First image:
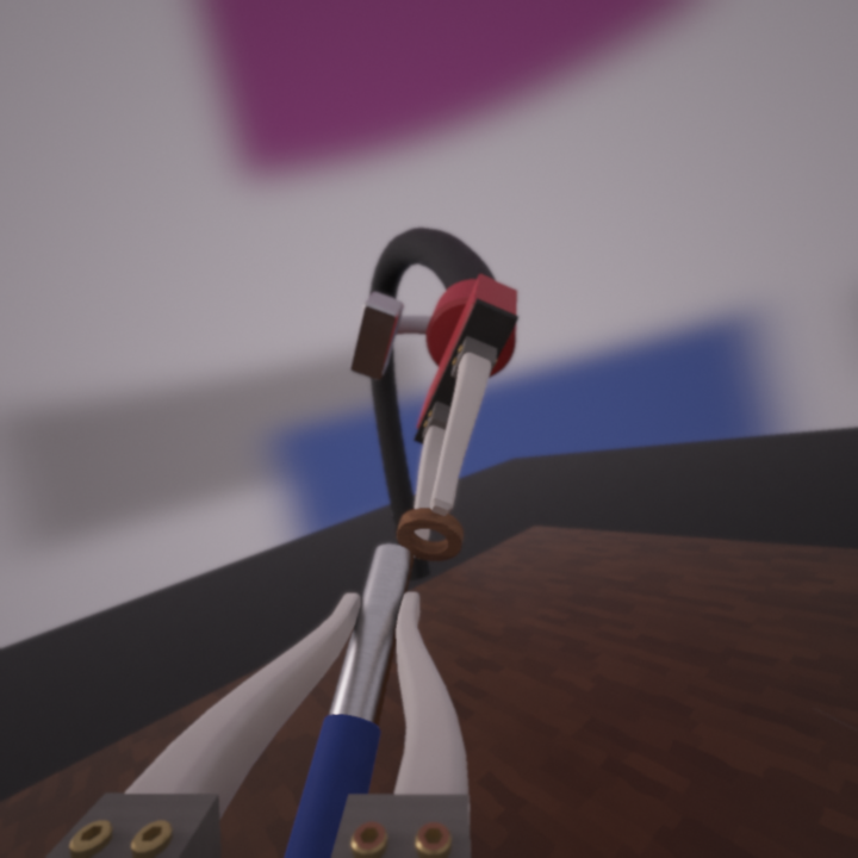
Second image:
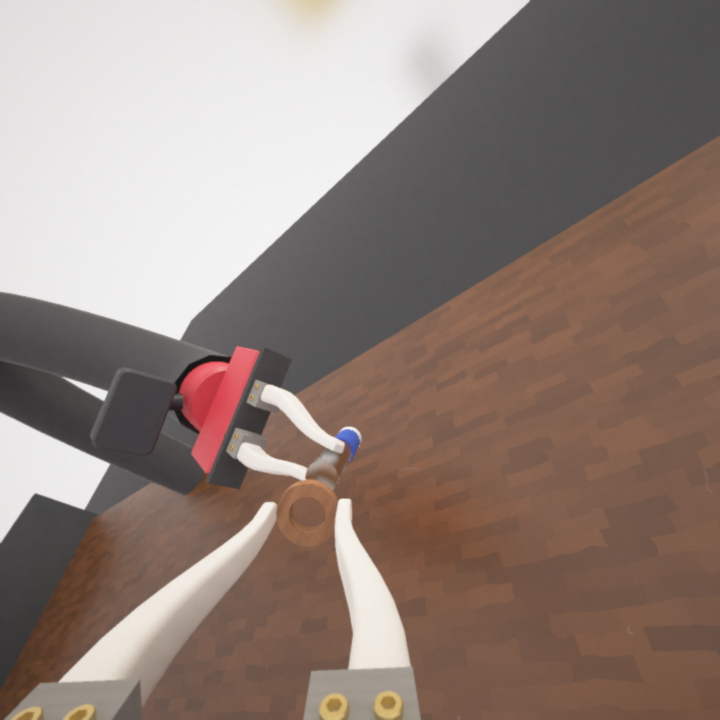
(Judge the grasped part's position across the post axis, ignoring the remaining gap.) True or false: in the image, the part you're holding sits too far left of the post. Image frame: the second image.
True

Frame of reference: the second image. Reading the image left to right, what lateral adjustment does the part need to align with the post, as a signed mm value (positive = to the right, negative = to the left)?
+3.2 mm

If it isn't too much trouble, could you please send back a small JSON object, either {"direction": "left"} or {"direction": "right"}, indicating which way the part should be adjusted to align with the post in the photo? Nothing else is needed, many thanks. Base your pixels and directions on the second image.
{"direction": "right"}

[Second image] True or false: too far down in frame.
True

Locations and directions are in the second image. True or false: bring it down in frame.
False

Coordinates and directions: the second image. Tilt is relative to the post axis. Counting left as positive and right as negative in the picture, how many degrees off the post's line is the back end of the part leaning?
-3°

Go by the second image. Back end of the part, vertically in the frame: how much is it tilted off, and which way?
2°, down
